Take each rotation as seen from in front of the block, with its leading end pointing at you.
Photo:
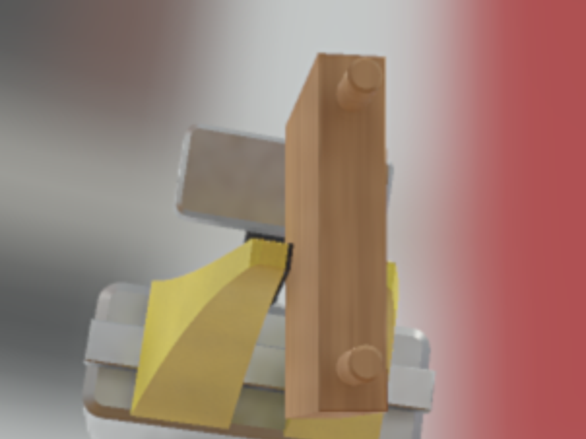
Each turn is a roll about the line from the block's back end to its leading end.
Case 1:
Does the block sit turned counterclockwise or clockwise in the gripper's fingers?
counterclockwise
